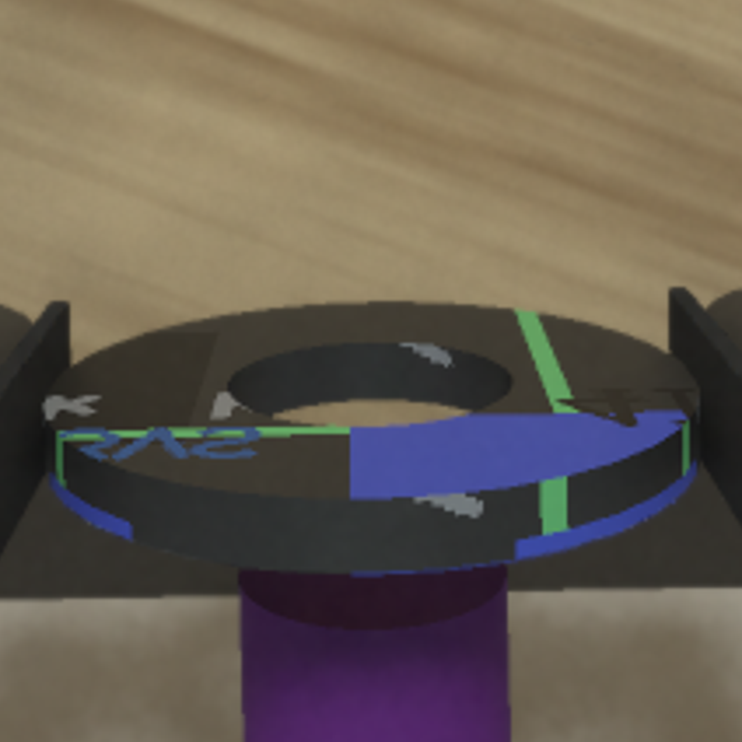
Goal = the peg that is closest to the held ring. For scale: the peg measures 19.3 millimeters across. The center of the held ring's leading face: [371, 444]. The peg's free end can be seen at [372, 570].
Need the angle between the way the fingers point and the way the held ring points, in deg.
90°
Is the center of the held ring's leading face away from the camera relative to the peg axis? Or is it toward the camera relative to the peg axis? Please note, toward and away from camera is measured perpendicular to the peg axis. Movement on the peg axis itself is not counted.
Toward
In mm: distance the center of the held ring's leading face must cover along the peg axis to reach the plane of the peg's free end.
9.8 mm
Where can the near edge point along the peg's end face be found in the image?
[373, 630]
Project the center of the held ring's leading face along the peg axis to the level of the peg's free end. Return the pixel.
[375, 582]
